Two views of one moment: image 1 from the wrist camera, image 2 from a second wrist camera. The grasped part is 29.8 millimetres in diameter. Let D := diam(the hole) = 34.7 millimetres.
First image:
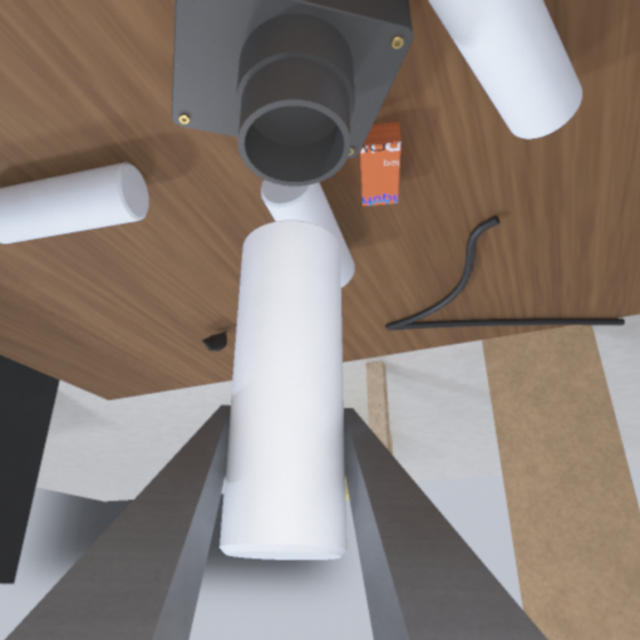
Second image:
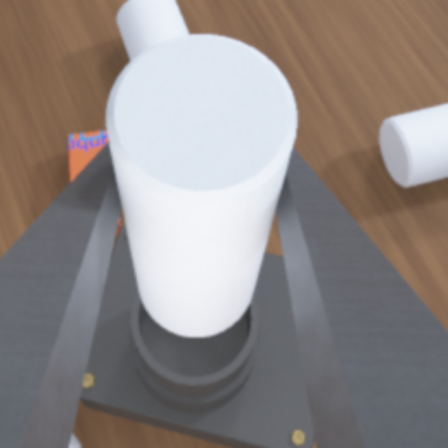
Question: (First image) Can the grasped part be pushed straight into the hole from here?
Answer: Yes. It's lined up and straight, so guide it straight in.
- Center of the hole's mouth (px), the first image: x=294, y=147
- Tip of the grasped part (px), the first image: x=291, y=248
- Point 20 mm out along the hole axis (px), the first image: x=293, y=192
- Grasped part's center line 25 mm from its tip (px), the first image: x=289, y=319
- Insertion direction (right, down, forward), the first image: [0.02, -0.90, 0.43]
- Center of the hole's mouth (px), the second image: x=194, y=315
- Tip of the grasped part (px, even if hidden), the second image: x=196, y=276
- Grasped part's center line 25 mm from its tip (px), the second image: x=197, y=244
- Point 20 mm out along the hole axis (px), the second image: x=195, y=297
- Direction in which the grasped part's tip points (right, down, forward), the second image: [-0.02, 0.56, 0.83]
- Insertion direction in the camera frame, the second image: [-0.01, 0.56, 0.83]
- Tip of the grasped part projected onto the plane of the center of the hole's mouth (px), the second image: x=195, y=320
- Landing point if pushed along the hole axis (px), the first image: x=293, y=143
